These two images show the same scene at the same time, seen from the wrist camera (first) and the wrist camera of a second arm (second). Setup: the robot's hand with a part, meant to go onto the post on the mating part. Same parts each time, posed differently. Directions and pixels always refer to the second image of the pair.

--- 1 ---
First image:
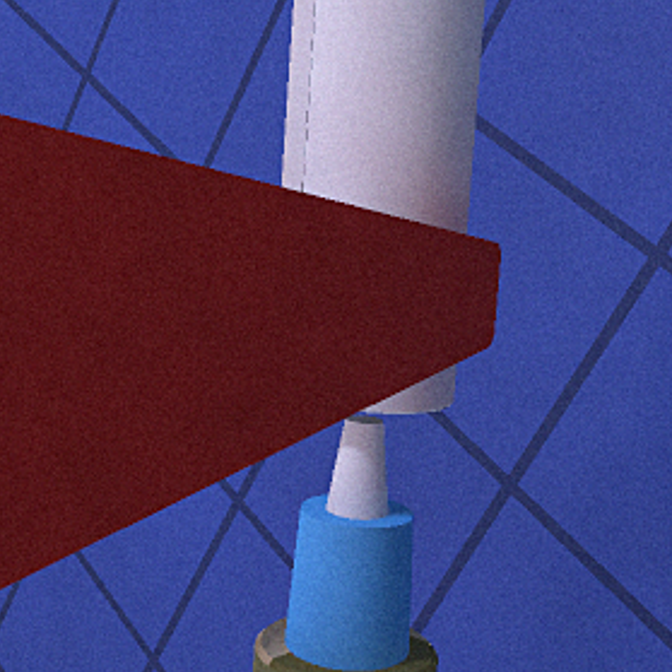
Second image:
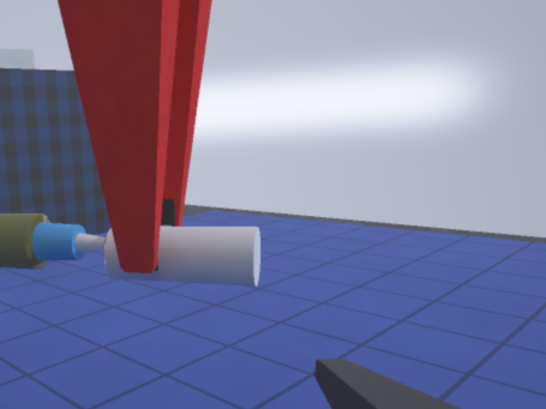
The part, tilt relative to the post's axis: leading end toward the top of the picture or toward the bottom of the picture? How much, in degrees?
down, 0.5°
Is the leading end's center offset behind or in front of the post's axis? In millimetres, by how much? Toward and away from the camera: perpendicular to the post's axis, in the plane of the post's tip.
behind, 2.8 mm
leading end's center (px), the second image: (113, 252)
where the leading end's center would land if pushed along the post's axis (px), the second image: (108, 252)
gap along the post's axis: 1.8 mm

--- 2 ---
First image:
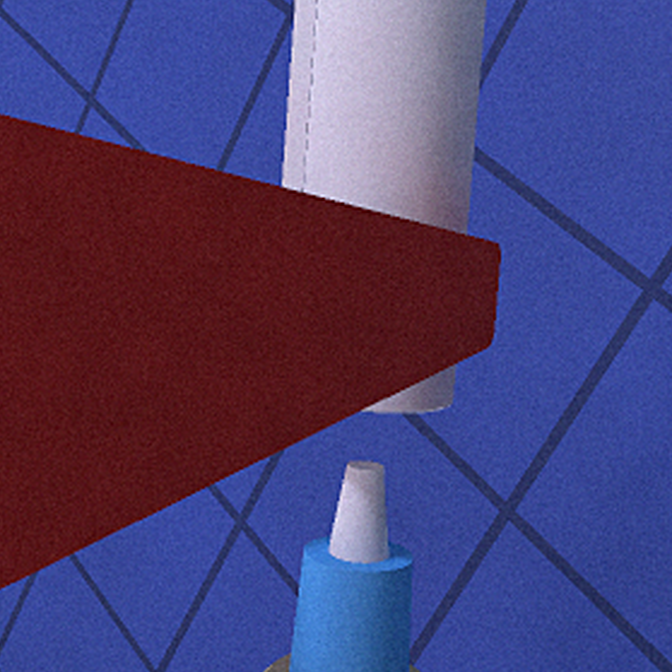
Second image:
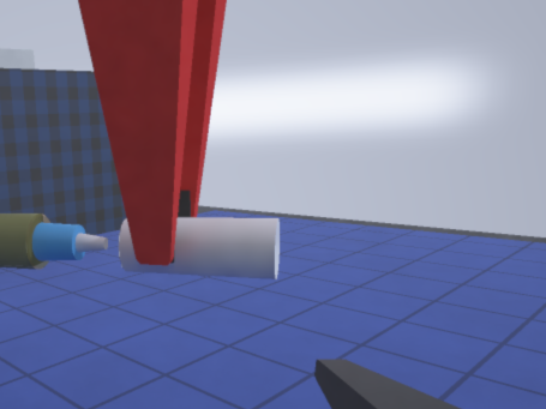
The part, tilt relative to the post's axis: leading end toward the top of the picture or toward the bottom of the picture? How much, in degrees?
0.0°
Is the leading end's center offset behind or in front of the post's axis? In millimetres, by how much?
0.0 mm
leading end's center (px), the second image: (127, 244)
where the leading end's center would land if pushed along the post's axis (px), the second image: (106, 243)
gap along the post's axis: 7.6 mm
